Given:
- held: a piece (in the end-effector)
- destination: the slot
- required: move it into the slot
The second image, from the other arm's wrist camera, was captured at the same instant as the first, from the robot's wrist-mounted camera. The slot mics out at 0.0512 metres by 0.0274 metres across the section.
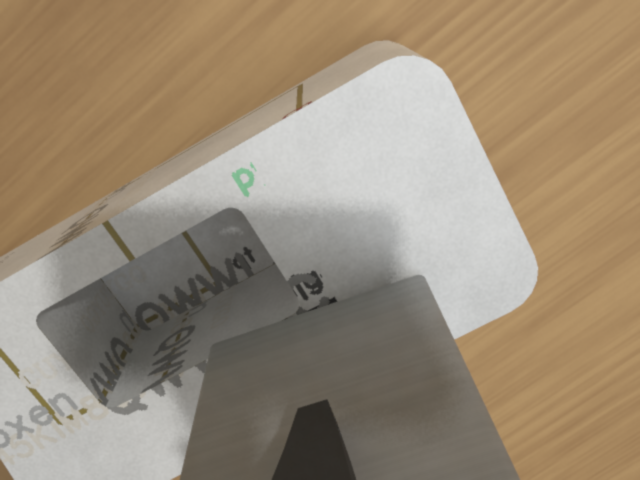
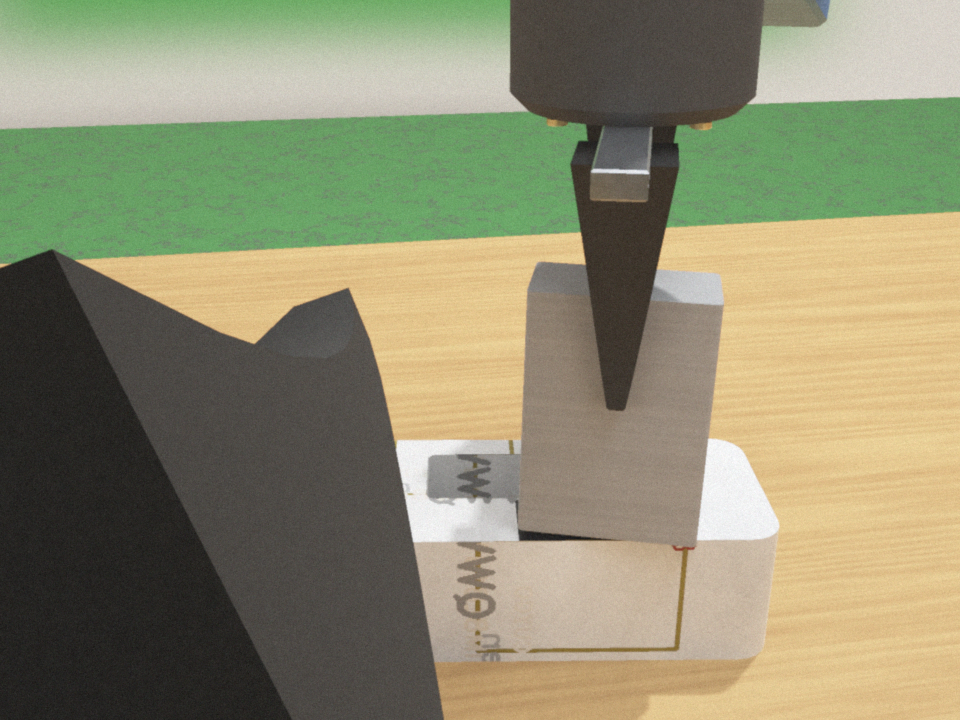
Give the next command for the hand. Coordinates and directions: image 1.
Roll the piece 10.0° counterclockwise, as seen from its rear end. Move the piece 36.4 mm left and 4.2 mm closer to the camera. Then slide it straight in.
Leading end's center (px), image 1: (333, 356)
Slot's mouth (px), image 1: (167, 313)
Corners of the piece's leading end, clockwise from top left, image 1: (208, 345), (423, 272), (454, 367), (250, 434)
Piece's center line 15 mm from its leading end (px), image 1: (337, 395)
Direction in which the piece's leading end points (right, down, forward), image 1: [-0.04, -0.35, 0.94]
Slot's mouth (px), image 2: (512, 475)
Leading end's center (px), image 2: (608, 515)
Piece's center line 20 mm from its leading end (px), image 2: (612, 452)
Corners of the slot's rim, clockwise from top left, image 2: (428, 454), (591, 453), (602, 497), (425, 498)
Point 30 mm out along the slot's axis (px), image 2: (513, 384)
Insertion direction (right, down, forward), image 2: [0.00, 0.92, 0.39]
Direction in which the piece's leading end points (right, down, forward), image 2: [-0.02, 0.92, 0.39]
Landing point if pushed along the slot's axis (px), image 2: (607, 520)
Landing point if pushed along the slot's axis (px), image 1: (333, 353)
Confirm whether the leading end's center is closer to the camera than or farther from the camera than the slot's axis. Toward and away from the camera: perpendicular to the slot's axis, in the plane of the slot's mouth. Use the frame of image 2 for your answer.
Closer
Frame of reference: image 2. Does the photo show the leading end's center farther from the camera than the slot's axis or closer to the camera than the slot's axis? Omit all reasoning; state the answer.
Closer
